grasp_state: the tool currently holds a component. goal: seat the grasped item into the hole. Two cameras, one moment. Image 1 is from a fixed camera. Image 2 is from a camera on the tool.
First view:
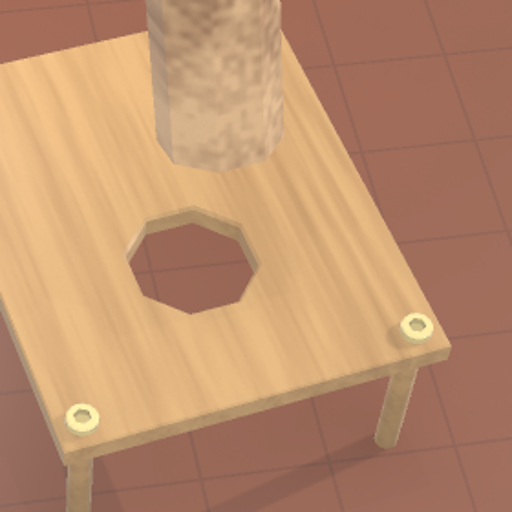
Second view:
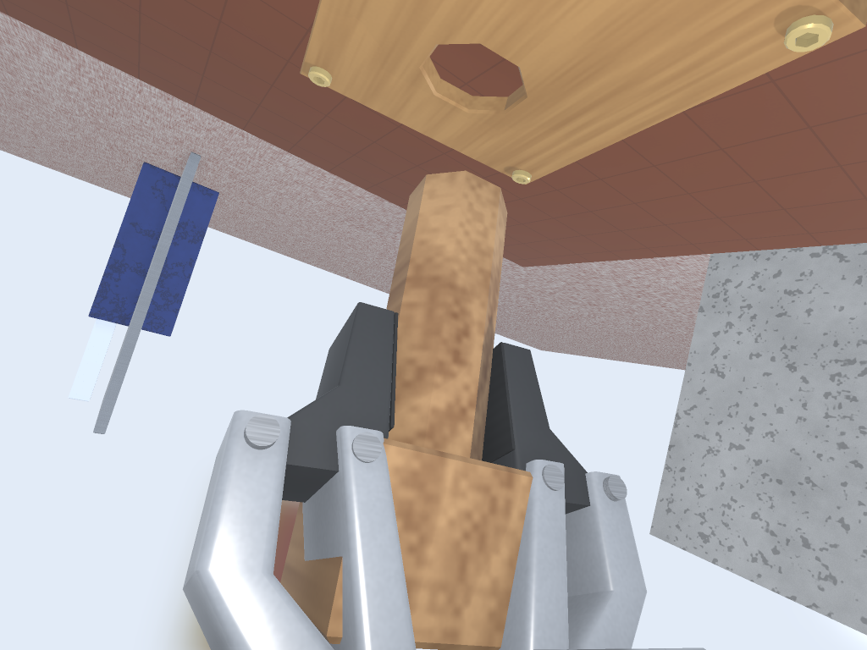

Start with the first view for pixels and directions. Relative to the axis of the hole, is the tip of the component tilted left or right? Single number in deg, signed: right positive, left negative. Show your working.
Tip at (220, 138)
20 mm back along its center line: (215, 43)
If it were straight, that would be at (229, 63)
The difference has a component of 16.4 px left
At about 5.48 px/mm, that's 16.4 / 5.48 = 3.0 mm
Its rear end leans asin(3.0 / 20) = 9° that way, so its tip points right
Final answer: 9
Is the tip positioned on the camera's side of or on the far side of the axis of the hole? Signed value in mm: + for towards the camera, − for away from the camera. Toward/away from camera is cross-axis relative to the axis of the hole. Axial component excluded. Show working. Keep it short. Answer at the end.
The first view: tip at (220, 138), hole at (192, 259)
The second view: tip at (458, 204), hole at (473, 82)
Let g be the gap along the axis, d the offset away from the first view's camera, and s the offset to the right in the first view
s ≈ 2.7 mm
In the first view it looks 23.3 mm out along the axis: 0.63 g + 0.78 d = 23.3
In the second view it looks 26.3 mm out along the axis: 0.84 g - 0.39 d + 0.39 s = 26.3
Solving: g = 31.9 mm, d = 4.1 mm
Final answer: -4.1
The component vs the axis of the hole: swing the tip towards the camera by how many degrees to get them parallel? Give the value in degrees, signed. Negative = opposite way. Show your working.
Tip at (220, 138)
20 mm back along its center line: (215, 43)
If it were straight, that would be at (229, 63)
The difference has a component of 21.8 px away from the camera
At about 4.0 px/mm, that's 21.8 / 4.0 = 5.4 mm
Its rear end leans asin(5.4 / 20) = 16° that way, so its tip points towards the camera
Final answer: -16
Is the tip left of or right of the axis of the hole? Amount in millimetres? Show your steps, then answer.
Tip at (220, 138), hole at (192, 259)
Gap along the axis ≈ 32.1 mm
Pushed straight in, it lands at (207, 245)
Its miss has a component of 13.2 px right
Scale that way ≈ 4.92 px/mm
Offset = 13.2 / 4.92 = 2.7 mm
Final answer: Right, 2.7 mm
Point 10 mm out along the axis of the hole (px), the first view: (195, 227)
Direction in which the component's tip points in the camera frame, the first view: [0.06, 0.74, 0.67]
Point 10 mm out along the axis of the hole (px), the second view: (463, 118)
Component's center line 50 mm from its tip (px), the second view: (427, 403)
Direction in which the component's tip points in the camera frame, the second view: [0.15, -0.91, 0.39]
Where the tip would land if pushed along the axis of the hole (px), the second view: (492, 85)
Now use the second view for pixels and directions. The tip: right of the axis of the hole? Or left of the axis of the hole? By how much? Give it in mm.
Right, 4.8 mm
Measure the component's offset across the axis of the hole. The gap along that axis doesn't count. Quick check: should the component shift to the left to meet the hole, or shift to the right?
It should shift to the left.
